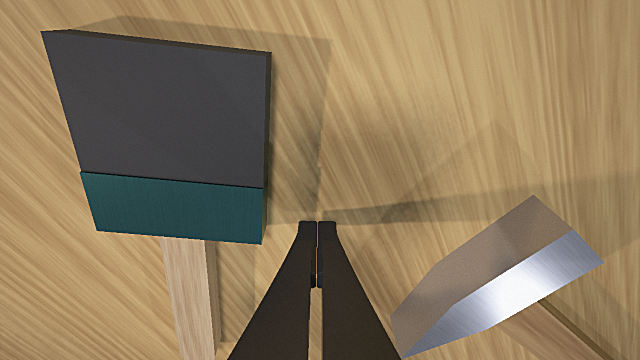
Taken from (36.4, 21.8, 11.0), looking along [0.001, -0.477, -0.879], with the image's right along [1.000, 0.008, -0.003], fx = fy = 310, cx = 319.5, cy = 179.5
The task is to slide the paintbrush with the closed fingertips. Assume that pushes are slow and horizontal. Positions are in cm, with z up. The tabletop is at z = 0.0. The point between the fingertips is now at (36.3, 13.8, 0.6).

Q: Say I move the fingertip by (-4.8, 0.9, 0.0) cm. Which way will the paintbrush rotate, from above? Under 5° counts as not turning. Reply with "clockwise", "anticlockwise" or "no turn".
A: no turn
